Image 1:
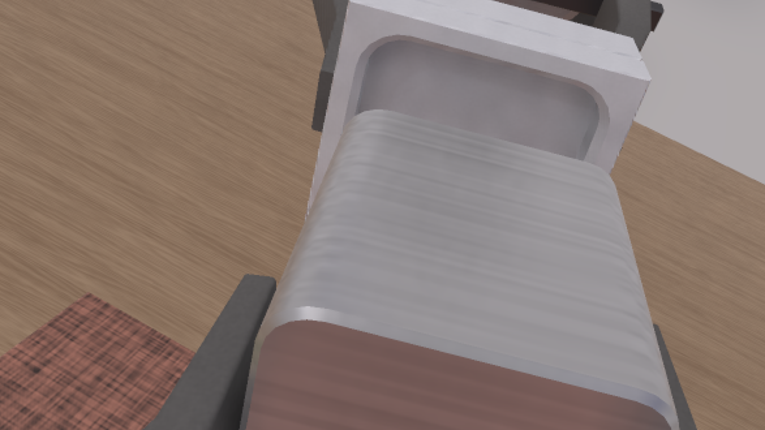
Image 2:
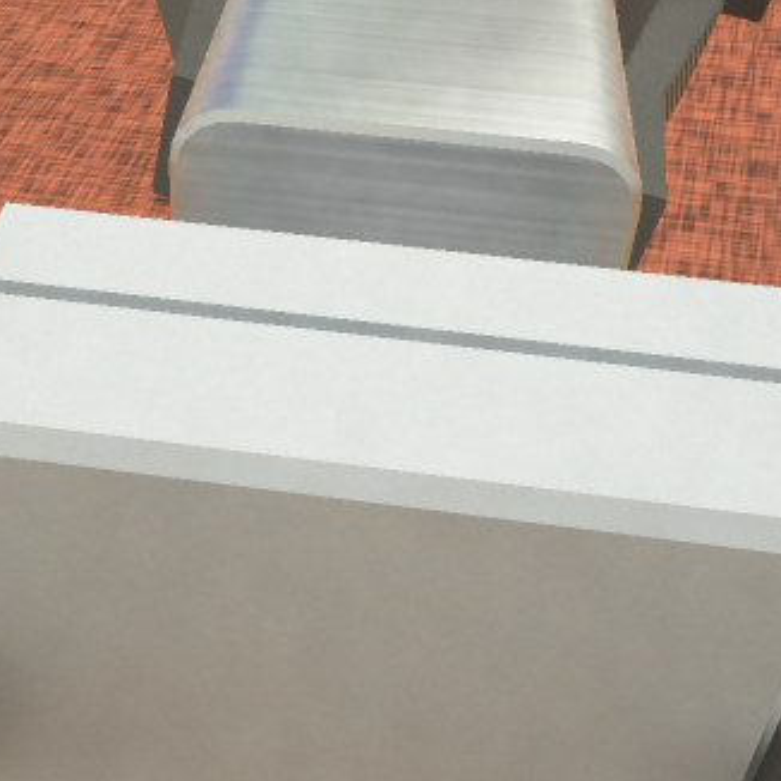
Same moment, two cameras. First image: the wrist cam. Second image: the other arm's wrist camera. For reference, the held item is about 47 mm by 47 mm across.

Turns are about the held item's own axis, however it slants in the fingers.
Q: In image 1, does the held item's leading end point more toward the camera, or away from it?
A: away

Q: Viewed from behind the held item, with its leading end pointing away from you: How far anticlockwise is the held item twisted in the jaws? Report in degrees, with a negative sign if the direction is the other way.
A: -10
